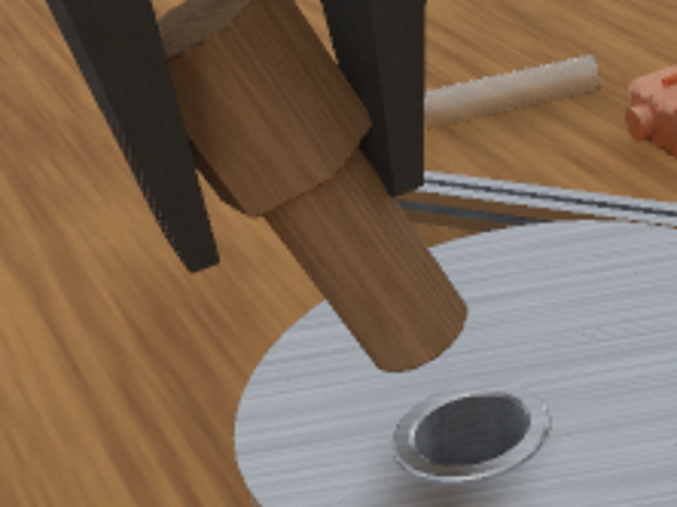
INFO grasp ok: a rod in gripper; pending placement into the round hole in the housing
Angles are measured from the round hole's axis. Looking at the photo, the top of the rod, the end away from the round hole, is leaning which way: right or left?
left
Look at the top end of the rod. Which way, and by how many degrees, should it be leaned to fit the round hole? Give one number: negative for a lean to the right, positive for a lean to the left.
-19°
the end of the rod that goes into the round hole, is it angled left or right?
right
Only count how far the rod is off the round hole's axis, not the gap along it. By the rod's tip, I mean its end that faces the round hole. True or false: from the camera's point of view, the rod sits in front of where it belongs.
False
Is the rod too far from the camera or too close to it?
Too far from the camera, by 12 mm.
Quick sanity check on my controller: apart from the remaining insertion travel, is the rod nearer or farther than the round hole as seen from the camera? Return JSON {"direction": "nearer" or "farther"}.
{"direction": "farther"}
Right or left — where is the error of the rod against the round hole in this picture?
Left
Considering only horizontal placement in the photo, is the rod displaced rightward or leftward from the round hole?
It's displaced leftward.
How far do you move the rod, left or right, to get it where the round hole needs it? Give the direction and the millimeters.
4 mm right
